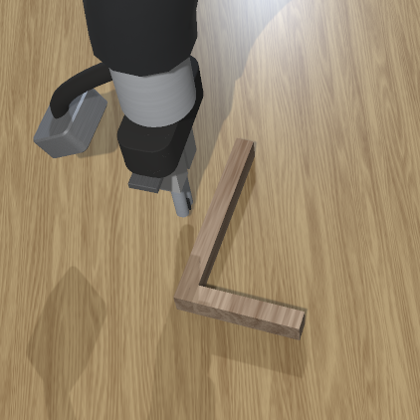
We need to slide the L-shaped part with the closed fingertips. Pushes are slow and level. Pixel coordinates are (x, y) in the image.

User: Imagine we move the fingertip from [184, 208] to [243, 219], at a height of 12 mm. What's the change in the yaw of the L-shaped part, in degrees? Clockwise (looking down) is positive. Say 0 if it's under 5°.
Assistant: 19
